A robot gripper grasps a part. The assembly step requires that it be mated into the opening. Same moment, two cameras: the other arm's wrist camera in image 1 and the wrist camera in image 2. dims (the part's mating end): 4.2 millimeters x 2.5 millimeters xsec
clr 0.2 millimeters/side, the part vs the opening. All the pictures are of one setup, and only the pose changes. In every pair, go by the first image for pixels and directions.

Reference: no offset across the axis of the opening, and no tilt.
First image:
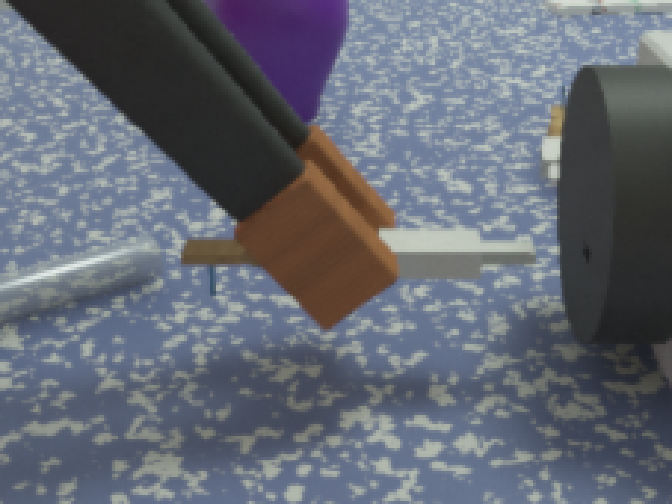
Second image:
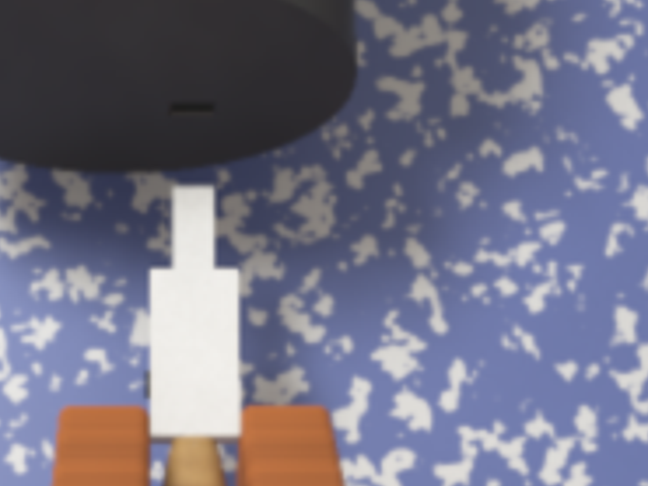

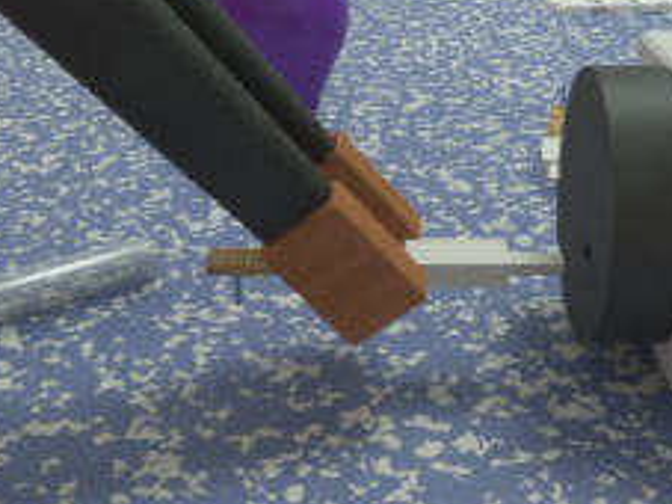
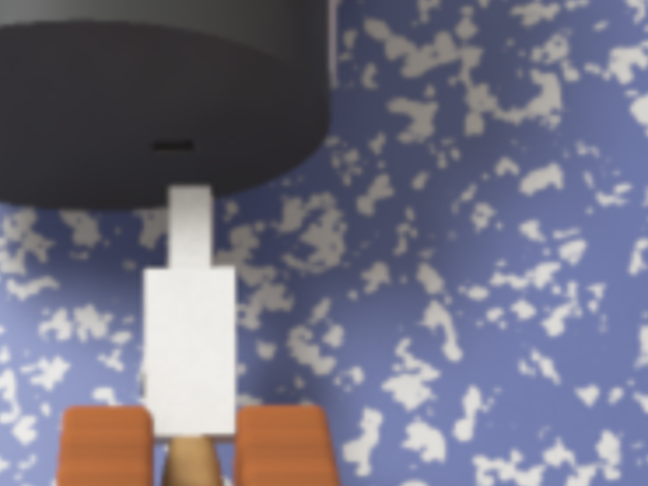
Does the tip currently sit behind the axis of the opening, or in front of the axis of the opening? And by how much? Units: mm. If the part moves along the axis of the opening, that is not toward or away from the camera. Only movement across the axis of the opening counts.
in front, 1 mm

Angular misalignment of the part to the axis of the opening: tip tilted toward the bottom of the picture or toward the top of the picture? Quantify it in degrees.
0.0°

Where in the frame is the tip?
[561, 263]
